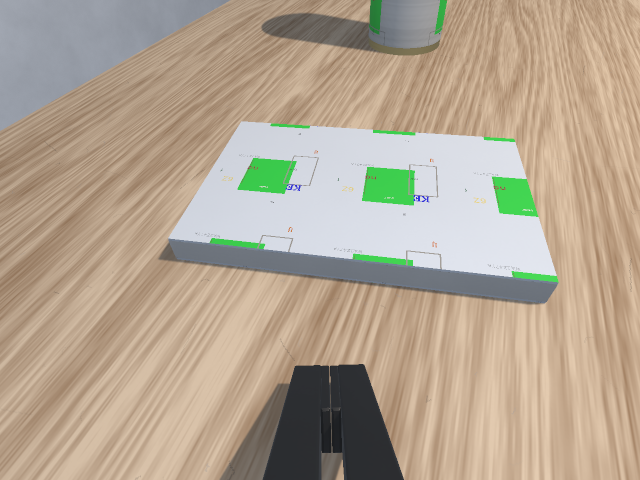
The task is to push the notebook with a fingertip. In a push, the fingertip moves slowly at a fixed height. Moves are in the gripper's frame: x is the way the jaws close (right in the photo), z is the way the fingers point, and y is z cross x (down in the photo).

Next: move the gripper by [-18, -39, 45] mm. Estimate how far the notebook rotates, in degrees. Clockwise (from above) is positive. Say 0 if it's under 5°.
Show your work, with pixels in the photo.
The push goes from [330, 383] to [277, 231].
In the photo, it goes mostly up.
The center of mass is at [361, 193].
The push's line passes left of the center of mass.
Pushing up, left of the center of mass, turns it clockwise.
Answer: 13
